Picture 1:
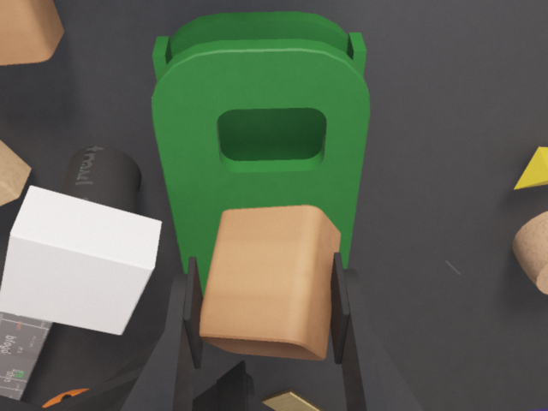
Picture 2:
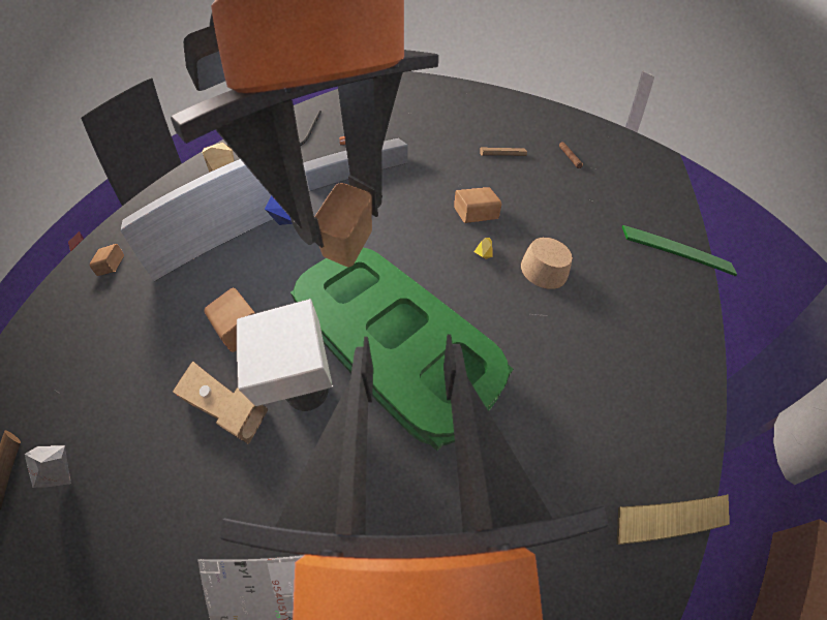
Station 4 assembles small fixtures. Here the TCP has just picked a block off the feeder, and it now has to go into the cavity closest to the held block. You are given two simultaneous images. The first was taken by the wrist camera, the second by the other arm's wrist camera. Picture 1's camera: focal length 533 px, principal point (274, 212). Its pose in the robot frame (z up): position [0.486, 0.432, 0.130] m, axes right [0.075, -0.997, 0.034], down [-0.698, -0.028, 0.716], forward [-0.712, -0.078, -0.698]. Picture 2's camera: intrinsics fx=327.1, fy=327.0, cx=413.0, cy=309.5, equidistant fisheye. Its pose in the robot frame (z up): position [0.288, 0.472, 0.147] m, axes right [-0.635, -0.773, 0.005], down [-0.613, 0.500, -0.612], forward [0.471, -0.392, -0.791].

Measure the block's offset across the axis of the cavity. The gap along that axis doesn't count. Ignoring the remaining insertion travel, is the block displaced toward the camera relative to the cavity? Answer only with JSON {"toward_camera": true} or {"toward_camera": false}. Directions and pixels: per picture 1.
{"toward_camera": false}
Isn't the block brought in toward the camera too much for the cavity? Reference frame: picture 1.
No
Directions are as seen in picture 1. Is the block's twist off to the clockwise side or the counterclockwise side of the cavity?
counterclockwise
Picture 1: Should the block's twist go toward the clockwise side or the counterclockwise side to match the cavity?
clockwise
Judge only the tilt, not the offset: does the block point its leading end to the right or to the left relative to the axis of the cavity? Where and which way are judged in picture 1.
right
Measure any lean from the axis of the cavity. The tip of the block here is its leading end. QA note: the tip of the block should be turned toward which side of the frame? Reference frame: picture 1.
Left
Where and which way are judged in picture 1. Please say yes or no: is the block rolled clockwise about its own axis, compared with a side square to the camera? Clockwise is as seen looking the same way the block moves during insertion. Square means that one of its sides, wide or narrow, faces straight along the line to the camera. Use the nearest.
no
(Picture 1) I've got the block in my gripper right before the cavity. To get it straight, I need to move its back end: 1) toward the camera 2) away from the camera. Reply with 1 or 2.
1
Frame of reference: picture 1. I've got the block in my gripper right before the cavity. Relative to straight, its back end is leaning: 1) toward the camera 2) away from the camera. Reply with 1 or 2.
2
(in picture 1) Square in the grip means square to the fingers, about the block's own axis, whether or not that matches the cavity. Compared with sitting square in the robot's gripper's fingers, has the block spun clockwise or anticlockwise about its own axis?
anticlockwise
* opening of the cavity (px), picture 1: (271, 141)
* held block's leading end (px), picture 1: (281, 222)
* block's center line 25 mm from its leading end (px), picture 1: (263, 332)
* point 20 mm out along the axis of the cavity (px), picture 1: (274, 194)
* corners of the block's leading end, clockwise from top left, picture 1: (219, 209), (316, 204), (342, 235), (252, 238)
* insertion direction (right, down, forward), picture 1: [-0.03, -0.72, 0.70]
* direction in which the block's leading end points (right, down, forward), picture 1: [0.16, -0.90, 0.40]
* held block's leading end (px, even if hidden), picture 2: (347, 241)
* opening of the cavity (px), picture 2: (351, 281)
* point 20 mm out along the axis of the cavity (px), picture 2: (346, 254)
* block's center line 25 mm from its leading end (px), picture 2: (342, 213)
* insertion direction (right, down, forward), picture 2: [0.00, 0.61, 0.79]
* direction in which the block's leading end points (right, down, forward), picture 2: [-0.10, 0.26, 0.96]
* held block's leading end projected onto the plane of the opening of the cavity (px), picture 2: (354, 281)
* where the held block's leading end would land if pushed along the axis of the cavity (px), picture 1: (277, 144)
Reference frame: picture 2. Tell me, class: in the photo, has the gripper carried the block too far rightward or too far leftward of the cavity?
It has carried it too far rightward.
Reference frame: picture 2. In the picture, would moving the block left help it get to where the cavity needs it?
Yes
